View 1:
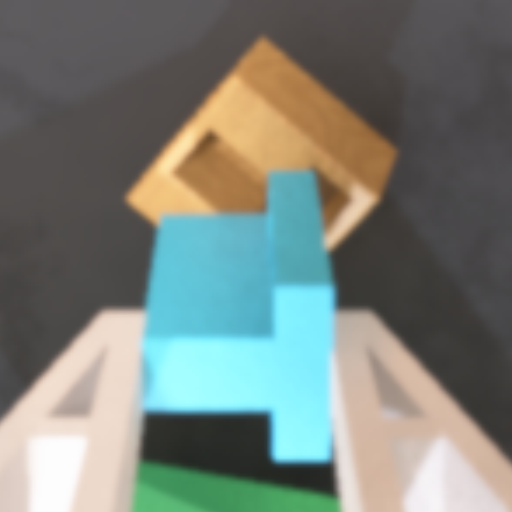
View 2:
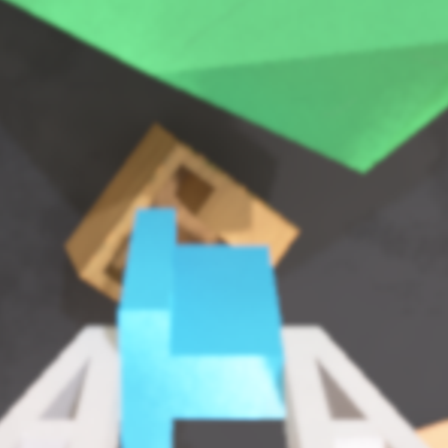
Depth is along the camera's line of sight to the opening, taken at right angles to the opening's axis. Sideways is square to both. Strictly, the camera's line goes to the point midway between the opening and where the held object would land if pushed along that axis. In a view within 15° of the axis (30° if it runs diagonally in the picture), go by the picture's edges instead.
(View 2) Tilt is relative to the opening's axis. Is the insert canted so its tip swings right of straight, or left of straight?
Right
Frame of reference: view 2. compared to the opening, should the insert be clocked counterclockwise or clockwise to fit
clockwise
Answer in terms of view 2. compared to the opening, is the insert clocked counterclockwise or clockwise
counterclockwise
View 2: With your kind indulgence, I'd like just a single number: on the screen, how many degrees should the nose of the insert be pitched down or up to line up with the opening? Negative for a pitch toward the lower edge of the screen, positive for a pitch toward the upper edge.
-5°
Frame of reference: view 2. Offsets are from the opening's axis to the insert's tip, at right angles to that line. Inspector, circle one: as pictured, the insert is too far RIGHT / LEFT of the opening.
Left
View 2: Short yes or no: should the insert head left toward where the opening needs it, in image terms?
No
